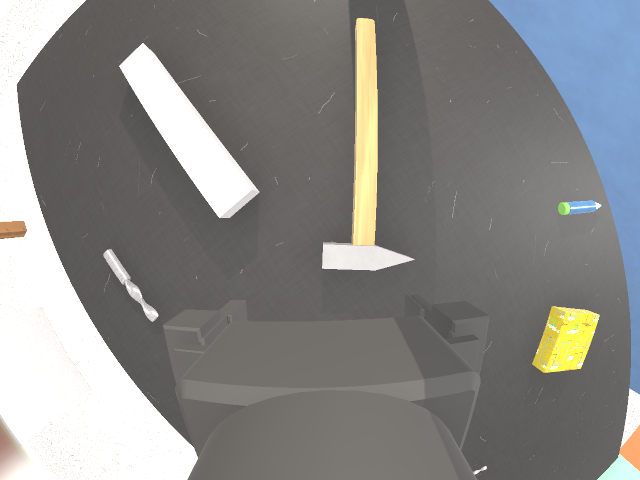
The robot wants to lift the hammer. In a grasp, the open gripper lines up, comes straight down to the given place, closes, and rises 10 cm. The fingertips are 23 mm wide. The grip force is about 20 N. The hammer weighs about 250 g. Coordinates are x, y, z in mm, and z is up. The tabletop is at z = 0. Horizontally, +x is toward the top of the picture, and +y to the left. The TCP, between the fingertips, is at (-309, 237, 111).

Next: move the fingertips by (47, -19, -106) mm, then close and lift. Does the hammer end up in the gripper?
Yes.

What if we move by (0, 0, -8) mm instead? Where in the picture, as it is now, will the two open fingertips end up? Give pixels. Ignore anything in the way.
(251, 315) and (400, 310)

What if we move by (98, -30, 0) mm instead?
(301, 134) and (456, 137)

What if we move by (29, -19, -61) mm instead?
(293, 253) and (407, 249)

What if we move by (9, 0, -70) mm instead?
(270, 277) and (379, 274)
